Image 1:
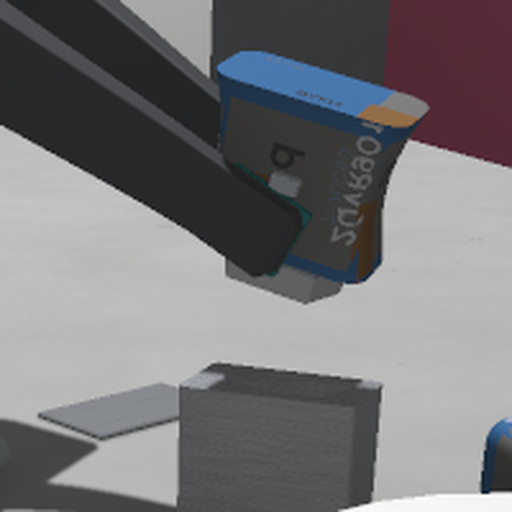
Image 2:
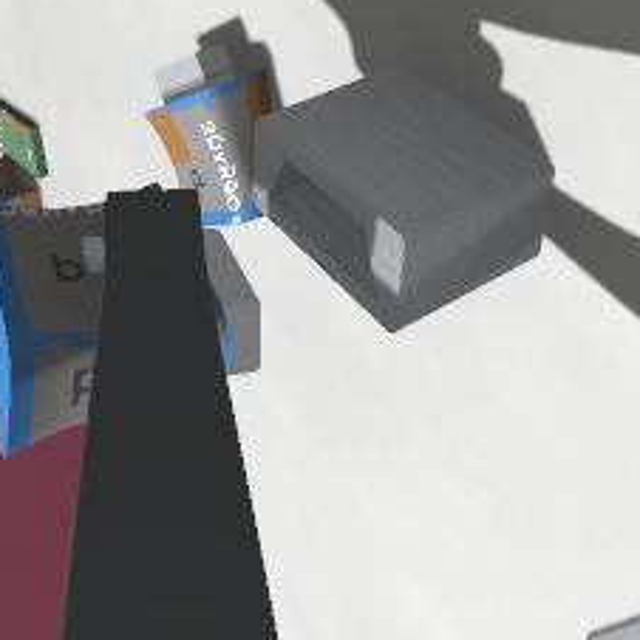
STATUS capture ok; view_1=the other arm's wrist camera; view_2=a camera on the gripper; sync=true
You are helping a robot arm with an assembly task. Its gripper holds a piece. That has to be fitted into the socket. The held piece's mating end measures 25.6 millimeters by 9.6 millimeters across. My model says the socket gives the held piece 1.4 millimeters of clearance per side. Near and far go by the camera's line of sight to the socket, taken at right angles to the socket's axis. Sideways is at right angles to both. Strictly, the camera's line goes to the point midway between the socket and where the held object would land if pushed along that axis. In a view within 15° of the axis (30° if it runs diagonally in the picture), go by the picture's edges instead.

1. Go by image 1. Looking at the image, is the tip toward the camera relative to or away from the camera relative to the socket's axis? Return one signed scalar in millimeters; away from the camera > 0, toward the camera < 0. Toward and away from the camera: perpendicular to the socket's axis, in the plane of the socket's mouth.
3.2
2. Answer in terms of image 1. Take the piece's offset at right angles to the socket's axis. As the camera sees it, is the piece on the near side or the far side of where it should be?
the far side
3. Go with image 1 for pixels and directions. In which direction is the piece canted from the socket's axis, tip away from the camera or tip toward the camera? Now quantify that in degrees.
Away, 13°
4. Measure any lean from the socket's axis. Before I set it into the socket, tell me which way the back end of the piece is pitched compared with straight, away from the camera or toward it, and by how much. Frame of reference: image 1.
Toward the camera by 13°
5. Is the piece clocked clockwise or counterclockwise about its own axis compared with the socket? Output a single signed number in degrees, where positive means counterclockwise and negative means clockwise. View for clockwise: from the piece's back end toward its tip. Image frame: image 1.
1
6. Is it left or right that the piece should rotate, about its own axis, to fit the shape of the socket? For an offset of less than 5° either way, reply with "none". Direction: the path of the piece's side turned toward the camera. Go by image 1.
none
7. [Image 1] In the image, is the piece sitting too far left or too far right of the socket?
Left
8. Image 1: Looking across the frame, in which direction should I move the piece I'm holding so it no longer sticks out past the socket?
To the right.
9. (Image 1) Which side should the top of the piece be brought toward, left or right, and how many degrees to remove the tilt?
Left, 11°
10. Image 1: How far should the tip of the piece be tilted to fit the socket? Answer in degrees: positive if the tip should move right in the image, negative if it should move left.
+11°
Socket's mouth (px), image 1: (280, 383)
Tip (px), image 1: (273, 282)
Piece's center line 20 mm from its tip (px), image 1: (297, 187)
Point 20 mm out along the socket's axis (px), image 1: (286, 285)
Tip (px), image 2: (235, 287)
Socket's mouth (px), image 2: (320, 219)
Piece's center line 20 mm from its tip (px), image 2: (113, 302)
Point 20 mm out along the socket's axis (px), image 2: (222, 264)
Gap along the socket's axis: 19.9 mm
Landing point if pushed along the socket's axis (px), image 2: (333, 241)
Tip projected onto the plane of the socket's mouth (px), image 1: (268, 379)
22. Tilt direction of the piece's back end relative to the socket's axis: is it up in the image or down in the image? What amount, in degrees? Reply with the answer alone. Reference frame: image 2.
Up, 16°
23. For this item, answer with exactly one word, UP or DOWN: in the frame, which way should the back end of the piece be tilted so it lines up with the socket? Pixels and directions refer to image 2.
DOWN
